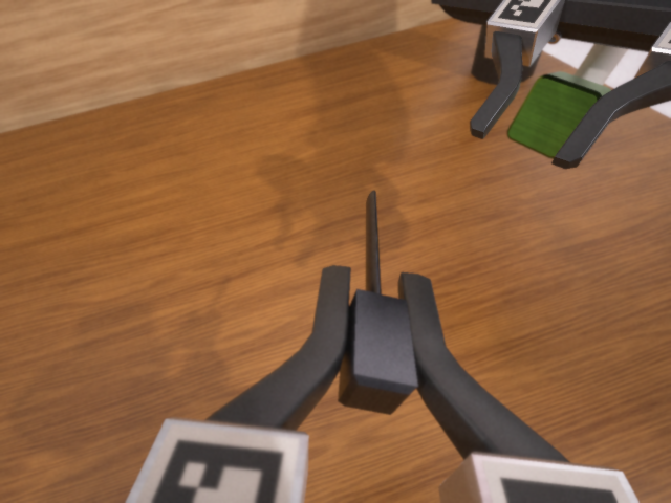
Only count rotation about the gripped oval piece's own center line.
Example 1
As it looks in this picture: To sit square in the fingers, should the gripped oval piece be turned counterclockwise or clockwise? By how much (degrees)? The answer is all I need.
10° counterclockwise

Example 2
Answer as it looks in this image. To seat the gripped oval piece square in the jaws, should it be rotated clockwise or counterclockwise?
Counterclockwise
